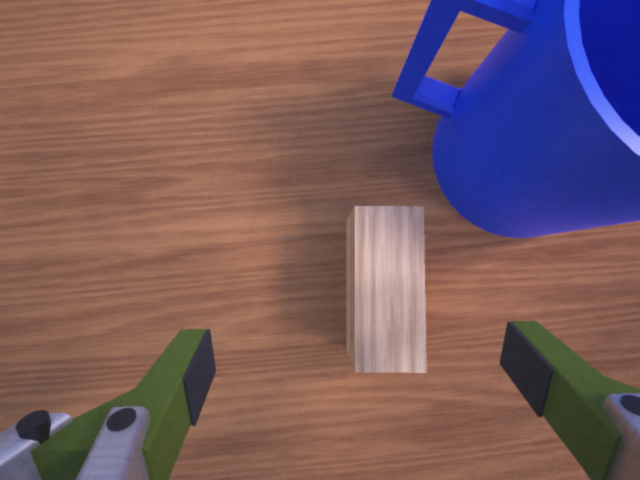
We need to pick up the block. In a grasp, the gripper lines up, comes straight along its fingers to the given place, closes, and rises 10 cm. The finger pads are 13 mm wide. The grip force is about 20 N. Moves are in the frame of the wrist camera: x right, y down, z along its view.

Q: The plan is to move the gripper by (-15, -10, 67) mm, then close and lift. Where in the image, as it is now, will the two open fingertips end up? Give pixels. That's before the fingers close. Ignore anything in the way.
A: (224, 281) and (392, 277)

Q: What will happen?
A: A finger hits the block on the way in.
